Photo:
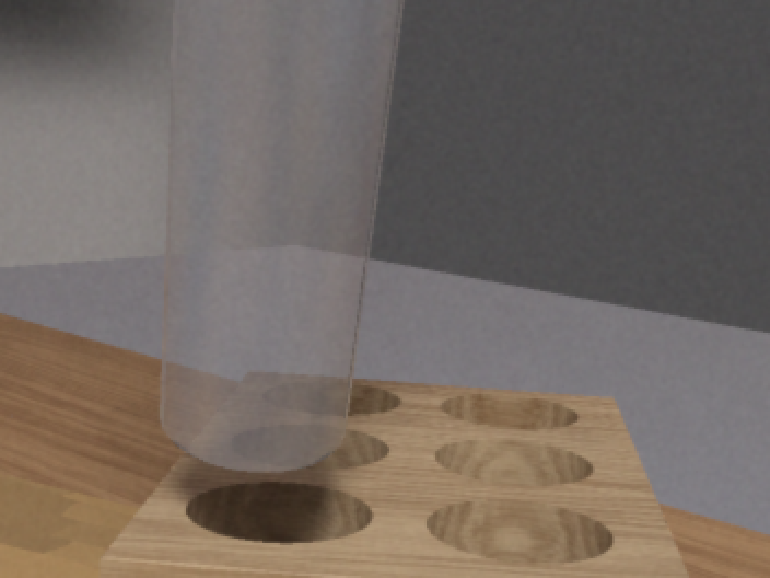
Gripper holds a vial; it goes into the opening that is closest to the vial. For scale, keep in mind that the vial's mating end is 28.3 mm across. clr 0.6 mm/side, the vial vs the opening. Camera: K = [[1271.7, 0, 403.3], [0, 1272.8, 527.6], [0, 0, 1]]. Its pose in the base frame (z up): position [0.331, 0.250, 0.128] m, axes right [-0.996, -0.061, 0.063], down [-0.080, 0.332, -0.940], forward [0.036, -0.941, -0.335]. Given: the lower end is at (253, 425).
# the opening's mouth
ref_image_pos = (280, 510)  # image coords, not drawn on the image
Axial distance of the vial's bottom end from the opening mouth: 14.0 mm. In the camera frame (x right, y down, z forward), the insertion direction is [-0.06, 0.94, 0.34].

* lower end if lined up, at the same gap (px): (282, 424)
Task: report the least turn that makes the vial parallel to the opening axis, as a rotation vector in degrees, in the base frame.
[16, 6, 0]
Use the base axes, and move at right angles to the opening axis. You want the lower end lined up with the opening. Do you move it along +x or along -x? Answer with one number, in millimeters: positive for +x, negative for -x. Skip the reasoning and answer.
-4
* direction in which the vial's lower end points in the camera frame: [-0.14, 0.80, 0.59]
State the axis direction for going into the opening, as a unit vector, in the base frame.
[0.00, 0.00, -1.00]
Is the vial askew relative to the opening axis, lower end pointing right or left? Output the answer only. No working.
left
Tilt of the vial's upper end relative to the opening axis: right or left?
right
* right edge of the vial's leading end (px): (335, 431)
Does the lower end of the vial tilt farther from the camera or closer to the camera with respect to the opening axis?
farther
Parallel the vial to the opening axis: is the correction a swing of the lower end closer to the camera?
yes
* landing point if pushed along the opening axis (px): (251, 511)
